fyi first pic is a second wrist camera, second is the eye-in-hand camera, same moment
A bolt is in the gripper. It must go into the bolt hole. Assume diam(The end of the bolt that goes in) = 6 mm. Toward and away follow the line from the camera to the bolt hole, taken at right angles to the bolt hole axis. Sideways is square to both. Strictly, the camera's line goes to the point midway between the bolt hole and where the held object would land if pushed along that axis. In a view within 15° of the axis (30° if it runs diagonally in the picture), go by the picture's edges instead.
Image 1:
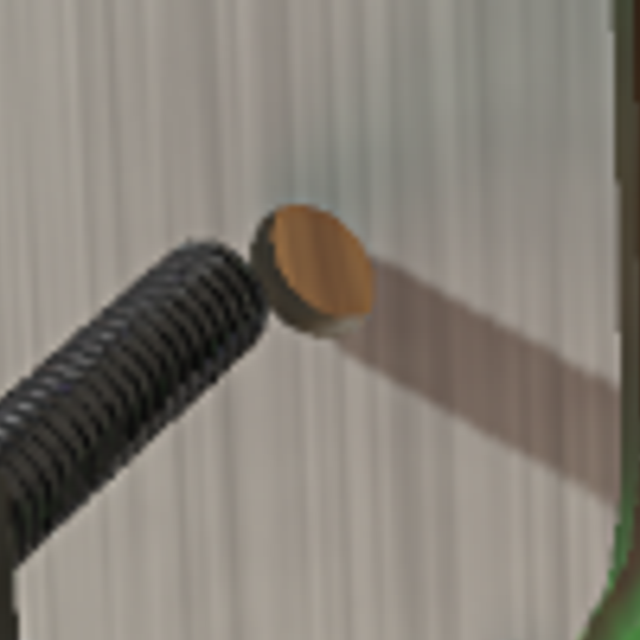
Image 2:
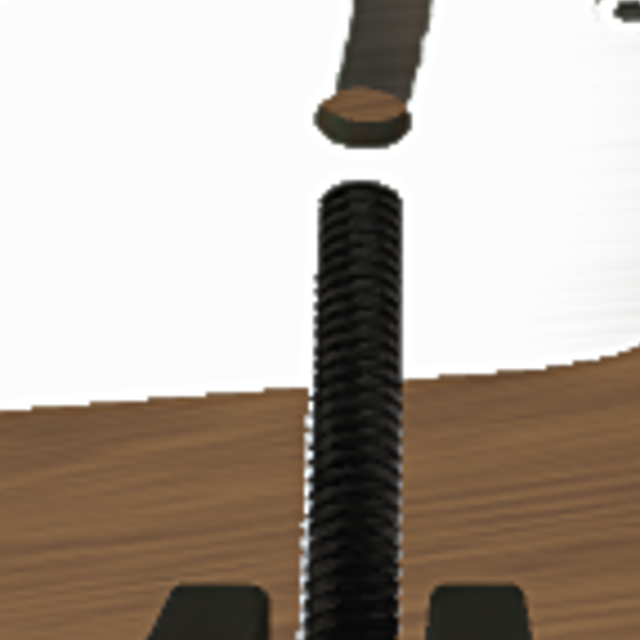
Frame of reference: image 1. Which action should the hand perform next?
Swing the bolt's rear end 2° toward the viewer, pivoting on its leading end. Shift the bolt 2.1 mm toward the bottom of the picture and 1.6 mm toward the viewer. Then guide it straight in.
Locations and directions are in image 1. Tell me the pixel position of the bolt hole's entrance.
(311, 272)
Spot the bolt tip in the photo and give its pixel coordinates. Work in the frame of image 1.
(217, 294)
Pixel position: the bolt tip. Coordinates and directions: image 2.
(361, 202)
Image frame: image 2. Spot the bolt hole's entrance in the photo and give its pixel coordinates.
(363, 120)
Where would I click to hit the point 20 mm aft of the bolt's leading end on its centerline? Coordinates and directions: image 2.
(353, 479)
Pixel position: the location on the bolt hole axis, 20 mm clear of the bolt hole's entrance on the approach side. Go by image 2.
(342, 384)
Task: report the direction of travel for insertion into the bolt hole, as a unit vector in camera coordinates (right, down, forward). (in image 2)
[0.00, -0.69, 0.72]
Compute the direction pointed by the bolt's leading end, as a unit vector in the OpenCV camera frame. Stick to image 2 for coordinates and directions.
[-0.04, -0.70, 0.71]
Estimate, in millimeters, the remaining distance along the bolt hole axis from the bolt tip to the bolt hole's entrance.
4.7 mm
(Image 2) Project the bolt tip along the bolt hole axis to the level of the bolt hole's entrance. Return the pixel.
(365, 145)
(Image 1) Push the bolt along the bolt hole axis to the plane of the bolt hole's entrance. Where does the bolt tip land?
(262, 254)
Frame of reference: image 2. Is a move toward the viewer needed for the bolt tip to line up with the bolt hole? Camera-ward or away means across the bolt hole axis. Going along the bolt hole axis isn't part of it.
Yes
